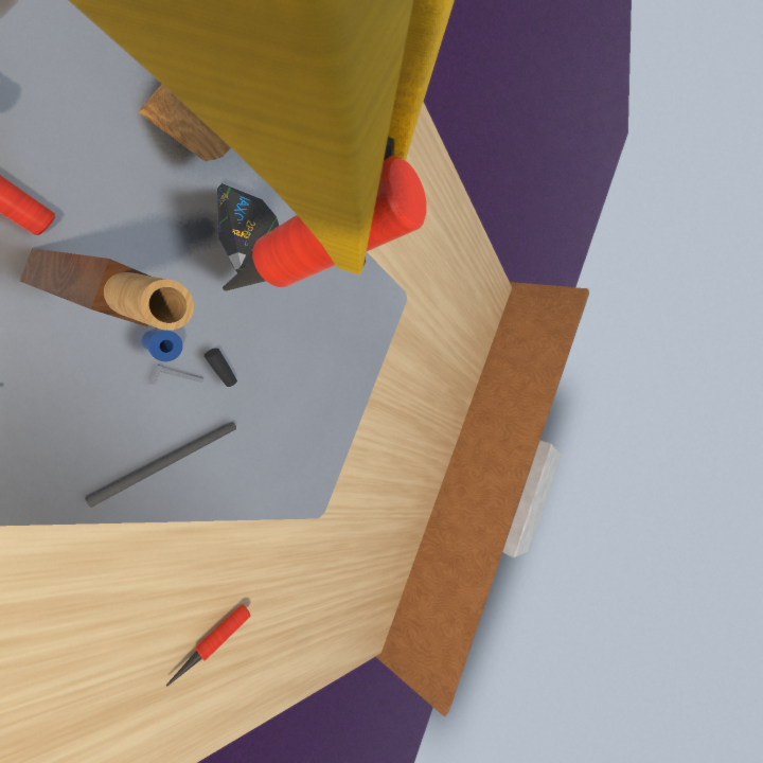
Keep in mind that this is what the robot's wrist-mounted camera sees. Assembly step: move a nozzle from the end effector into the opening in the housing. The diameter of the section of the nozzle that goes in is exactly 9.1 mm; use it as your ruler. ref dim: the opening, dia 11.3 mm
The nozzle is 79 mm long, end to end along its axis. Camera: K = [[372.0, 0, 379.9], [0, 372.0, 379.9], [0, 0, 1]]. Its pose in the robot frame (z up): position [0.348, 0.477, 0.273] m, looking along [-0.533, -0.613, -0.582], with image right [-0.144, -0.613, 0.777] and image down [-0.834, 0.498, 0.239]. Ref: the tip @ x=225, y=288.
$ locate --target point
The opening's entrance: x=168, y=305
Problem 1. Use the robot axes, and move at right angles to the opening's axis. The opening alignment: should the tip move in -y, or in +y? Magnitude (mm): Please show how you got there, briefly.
Move down in the image ≈ 9.4 mm, along [-0.84, 0.54, 0.00]
Move away from the camera ≈ -17.3 mm, along [-0.54, -0.84, 0.00]
y: 9.4 × 0.54 + -17.3 × -0.84 = 19.6 mm
So: 19.6 mm +y
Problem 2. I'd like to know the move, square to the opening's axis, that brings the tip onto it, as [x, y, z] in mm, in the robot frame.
[1.5, 19.6, 0.0]
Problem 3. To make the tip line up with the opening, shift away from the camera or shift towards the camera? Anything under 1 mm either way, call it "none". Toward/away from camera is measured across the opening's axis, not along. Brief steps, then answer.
Tip at x=225, y=288, opening at x=168, y=305
Gap along the axis ≈ 0.5 mm
Pushed straight in, it lands at x=224, y=288
Its miss has a component of 52.6 px away from the camera
Scale that way ≈ 3.04 px/mm
Offset = 52.6 / 3.04 = 17.3 mm
So: towards
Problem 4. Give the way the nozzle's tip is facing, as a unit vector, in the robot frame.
[-0.32, 0.12, -0.94]
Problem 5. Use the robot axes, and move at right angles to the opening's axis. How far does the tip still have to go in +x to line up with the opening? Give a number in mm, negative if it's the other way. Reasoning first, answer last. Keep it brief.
Move down in the image ≈ 9.4 mm, along [-0.84, 0.54, 0.00]
Move away from the camera ≈ -17.3 mm, along [-0.54, -0.84, 0.00]
x: 9.4 × -0.84 + -17.3 × -0.54 = 1.4 mm
So: 1.4
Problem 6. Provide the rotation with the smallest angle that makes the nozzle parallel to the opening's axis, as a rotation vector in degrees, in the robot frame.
[-7, -19, 0]
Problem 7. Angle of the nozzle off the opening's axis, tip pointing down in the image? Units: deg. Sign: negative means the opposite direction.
19
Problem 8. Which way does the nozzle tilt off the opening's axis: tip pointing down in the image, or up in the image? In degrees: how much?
19° down
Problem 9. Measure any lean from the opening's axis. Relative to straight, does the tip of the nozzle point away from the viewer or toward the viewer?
away
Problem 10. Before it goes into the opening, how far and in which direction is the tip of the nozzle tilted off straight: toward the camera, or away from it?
4° away from the camera
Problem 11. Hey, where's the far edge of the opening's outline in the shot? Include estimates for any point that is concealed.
x=186, y=308
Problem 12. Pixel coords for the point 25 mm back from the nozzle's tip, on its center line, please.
x=265, y=267
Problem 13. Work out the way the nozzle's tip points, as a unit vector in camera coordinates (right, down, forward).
[-0.76, 0.10, 0.64]
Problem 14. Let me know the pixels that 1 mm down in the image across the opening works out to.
3.2
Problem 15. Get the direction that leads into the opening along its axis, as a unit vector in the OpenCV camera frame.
[-0.78, -0.24, 0.58]
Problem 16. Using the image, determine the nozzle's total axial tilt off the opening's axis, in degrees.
20
